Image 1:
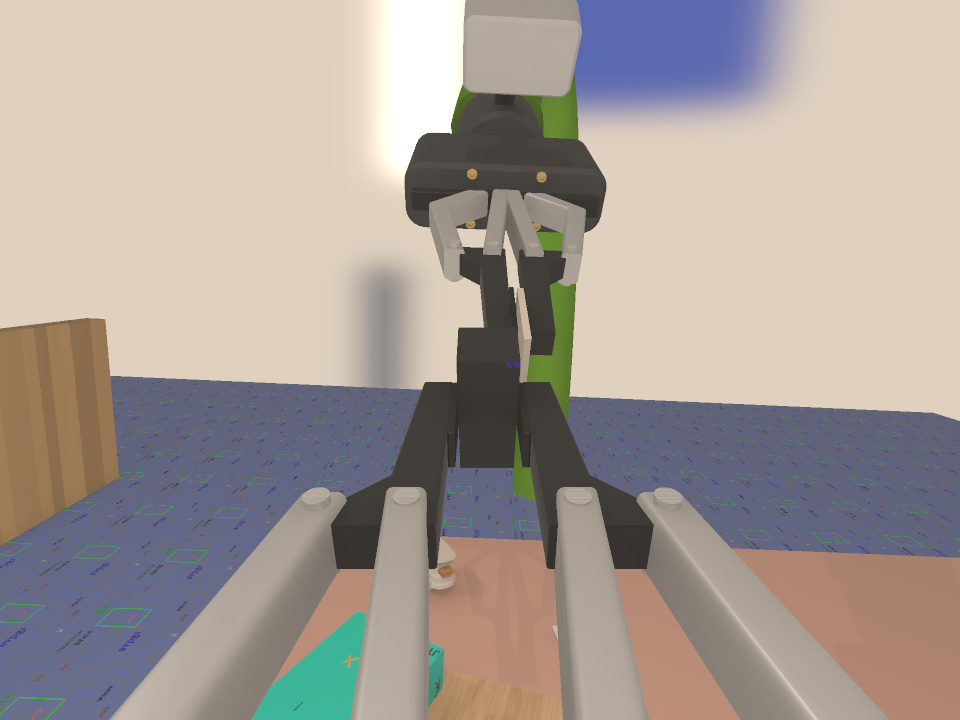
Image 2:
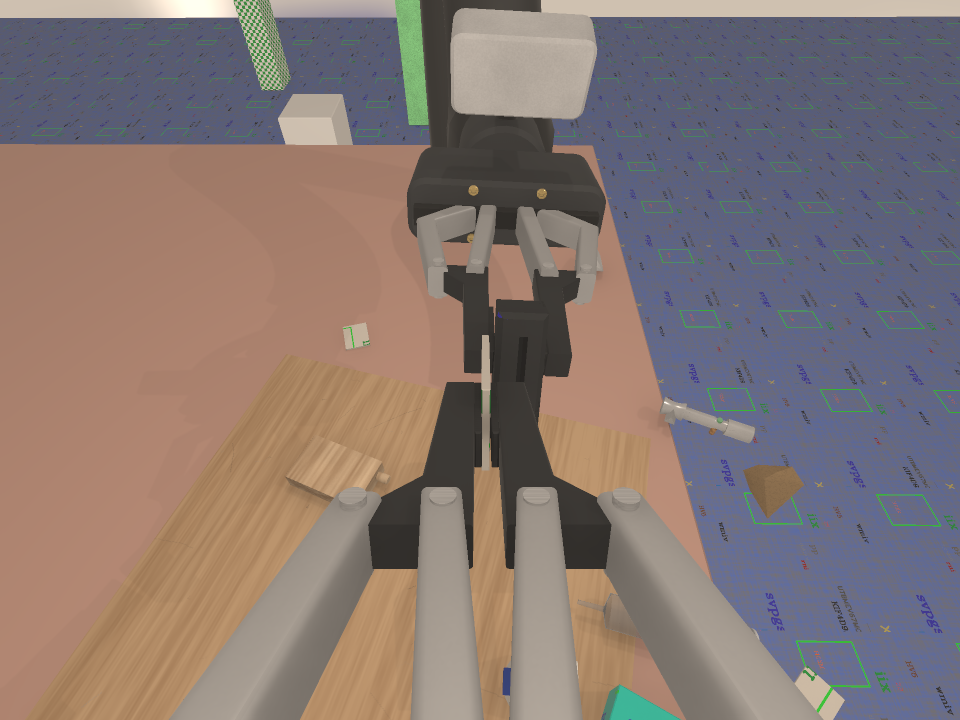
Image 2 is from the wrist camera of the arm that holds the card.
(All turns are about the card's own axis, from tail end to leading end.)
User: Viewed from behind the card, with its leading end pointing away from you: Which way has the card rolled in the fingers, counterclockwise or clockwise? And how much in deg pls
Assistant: 0°

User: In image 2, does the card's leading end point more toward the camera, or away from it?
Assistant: Away

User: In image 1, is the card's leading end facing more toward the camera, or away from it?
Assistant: Toward

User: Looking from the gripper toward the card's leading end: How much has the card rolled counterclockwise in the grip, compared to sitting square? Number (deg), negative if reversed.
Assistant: 0
